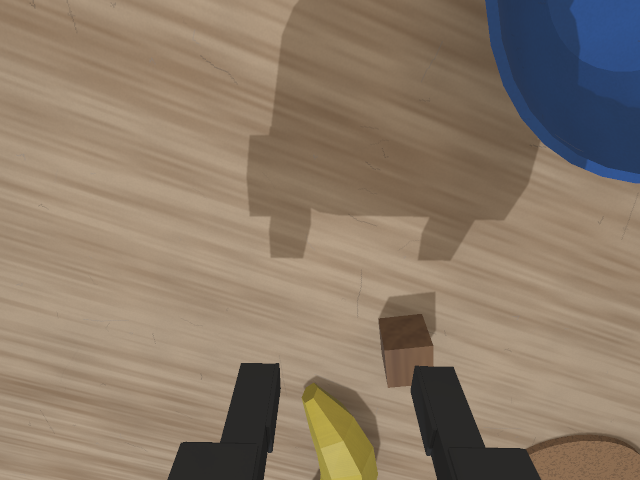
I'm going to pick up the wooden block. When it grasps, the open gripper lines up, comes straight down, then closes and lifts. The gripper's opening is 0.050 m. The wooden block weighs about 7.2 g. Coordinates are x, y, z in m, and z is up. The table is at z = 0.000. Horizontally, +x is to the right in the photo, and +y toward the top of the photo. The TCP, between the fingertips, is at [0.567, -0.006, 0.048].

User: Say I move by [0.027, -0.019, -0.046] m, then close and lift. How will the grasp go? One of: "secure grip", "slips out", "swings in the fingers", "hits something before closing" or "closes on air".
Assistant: secure grip

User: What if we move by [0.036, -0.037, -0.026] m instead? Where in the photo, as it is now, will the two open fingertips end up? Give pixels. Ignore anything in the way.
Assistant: [363, 388] and [466, 390]

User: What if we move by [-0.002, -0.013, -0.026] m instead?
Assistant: [283, 351] and [393, 353]
